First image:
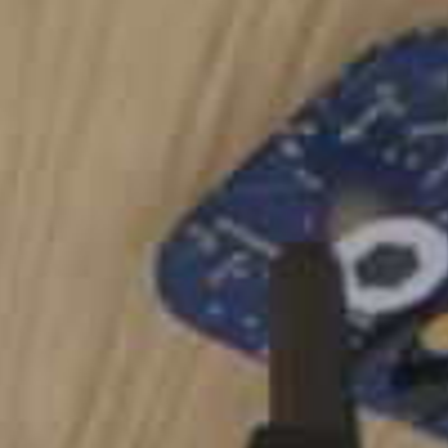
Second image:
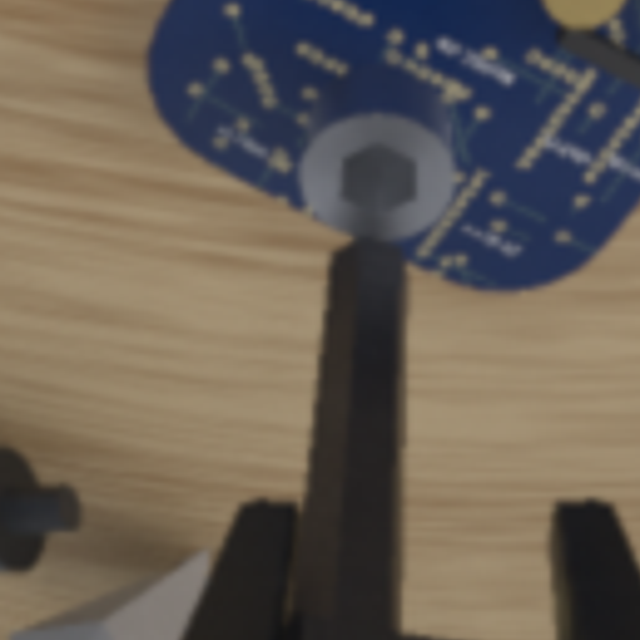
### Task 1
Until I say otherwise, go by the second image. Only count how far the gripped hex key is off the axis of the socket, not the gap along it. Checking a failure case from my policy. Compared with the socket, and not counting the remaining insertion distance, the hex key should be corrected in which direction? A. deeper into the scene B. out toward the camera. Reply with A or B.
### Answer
B

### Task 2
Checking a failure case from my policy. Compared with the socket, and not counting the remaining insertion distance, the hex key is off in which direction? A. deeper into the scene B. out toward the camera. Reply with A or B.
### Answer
A

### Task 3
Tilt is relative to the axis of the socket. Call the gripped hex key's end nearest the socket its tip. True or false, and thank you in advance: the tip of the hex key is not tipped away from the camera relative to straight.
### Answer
True

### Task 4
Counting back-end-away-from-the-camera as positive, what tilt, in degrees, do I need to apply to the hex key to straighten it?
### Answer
-6.9 degrees

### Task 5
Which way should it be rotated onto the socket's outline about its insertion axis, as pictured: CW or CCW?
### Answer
CW

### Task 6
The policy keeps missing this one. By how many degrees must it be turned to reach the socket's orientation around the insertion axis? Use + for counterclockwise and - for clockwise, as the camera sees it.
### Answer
-10.8°
